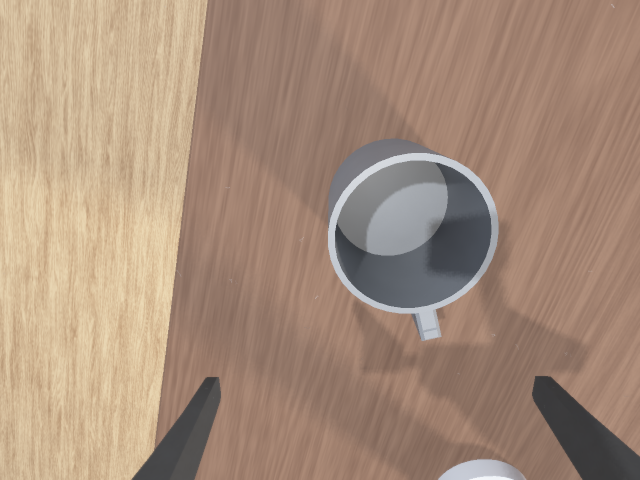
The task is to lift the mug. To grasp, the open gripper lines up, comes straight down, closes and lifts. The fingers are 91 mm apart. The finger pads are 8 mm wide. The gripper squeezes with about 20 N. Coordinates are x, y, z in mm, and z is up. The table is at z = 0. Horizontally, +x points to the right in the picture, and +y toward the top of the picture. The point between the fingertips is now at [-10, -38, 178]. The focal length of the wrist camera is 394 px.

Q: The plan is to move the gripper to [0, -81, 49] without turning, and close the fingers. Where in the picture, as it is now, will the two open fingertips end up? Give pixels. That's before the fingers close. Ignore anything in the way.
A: [294, 304] and [437, 303]

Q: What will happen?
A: It's held firmly, and lifts cleanly.
